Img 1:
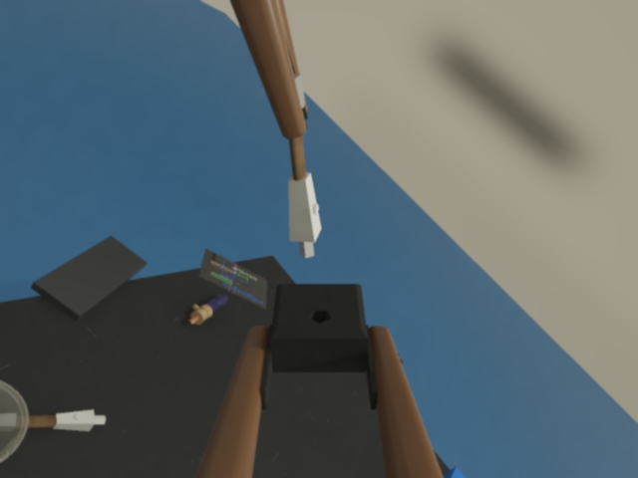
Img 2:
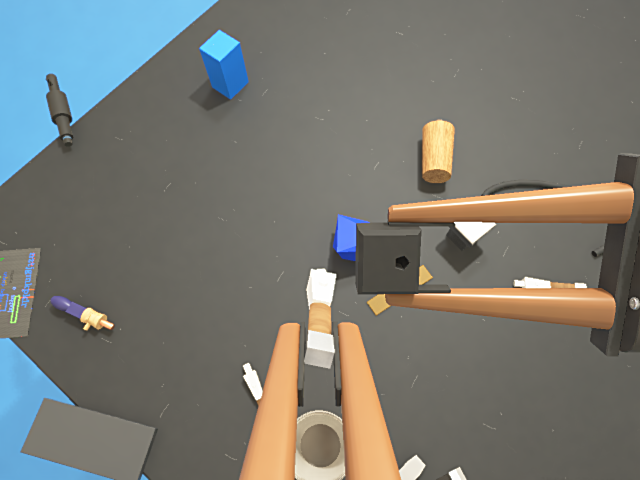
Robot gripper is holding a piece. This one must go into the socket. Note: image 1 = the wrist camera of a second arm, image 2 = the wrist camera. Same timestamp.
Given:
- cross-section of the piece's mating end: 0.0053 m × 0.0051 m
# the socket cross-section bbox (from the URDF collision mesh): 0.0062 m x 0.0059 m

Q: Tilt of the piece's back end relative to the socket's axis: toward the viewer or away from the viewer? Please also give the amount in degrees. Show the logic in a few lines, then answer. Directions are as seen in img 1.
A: Tip at (307,254)
30 mm back along its center line: (299,179)
If it were straight, that would be at (306,179)
The difference has a component of 0.8 px away from the viewer
At about 1.21 px/mm, that's 0.8 / 1.21 = 0.7 mm
Its back end leans asin(0.7 / 30) = 1° that way, so its tip points toward the viewer
=> Away, 1 degree

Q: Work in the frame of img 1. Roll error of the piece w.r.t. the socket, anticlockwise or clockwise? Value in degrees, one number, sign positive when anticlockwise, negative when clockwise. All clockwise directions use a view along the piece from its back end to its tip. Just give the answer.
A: -13

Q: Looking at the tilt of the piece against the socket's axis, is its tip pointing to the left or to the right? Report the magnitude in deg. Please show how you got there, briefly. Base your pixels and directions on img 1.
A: Tip at (307,254)
30 mm back along its center line: (299,179)
If it were straight, that would be at (306,179)
The difference has a component of 6.7 px to the left
At about 2.96 px/mm, that's 6.7 / 2.96 = 2.3 mm
Its back end leans asin(2.3 / 30) = 4° that way, so its tip points to the right
=> Right, 4 degrees

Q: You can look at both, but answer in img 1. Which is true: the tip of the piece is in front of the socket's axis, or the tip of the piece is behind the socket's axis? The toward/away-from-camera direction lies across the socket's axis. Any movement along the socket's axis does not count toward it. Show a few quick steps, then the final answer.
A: Img 1: tip at (307,254), socket at (320,315)
Img 2: tip at (321,274), socket at (401,263)
Let g be the gap along the axis, d the offset away from img 1's camera, and s the offset to the right in img 1
s ≈ -4.0 mm
In img 1 it looks 22.5 mm out along the axis: 0.76 g + 0.65 d + 0.01 s = 22.5
In img 2 it looks -31.8 mm across the axis (right is positive): -0.87 d + 0.5 s = -31.8
Solving: g = 0.4 mm, d = 34.3 mm
=> Behind
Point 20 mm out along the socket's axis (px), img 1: (320,261)
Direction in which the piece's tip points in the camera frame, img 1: [0.08, 0.86, 0.50]
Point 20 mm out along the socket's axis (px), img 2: (411,278)
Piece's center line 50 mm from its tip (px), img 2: (319,334)
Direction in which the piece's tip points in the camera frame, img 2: [0.01, -0.33, 0.95]
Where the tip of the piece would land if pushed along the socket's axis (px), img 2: (321,273)
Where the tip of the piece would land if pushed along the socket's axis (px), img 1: (307,255)

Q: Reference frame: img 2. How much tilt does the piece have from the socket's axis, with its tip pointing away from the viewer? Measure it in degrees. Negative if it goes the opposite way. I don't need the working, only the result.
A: -4
